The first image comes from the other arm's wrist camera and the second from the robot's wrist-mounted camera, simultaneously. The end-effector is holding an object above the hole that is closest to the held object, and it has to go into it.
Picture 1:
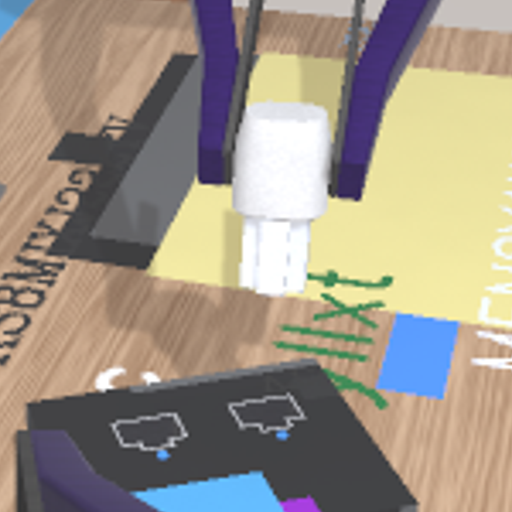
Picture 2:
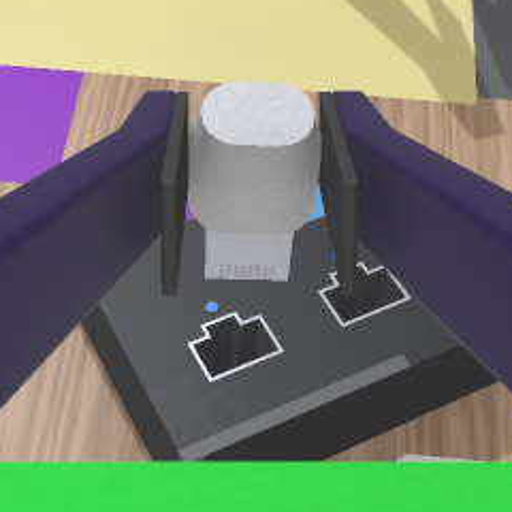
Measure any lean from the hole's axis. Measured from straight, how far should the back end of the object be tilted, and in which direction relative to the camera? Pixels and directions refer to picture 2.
6°, away from the camera
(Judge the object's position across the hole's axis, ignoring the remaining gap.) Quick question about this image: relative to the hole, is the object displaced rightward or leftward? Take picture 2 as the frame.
It's displaced rightward.
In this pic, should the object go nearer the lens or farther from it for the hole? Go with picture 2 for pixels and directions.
Farther
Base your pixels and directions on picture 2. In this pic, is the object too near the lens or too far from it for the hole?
Too near
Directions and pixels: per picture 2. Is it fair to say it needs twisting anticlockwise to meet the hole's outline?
Yes
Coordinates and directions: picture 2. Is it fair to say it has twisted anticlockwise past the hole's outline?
No
